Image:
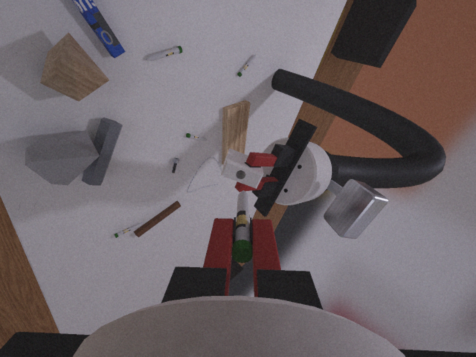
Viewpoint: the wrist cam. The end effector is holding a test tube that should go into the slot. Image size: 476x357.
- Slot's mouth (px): (240, 174)
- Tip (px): (243, 191)
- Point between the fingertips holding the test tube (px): (242, 223)
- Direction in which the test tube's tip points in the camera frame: [0.04, -0.43, 0.90]
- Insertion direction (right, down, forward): [0.04, -0.43, 0.90]
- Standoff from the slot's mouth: 31.9 mm
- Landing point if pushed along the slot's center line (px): (243, 175)
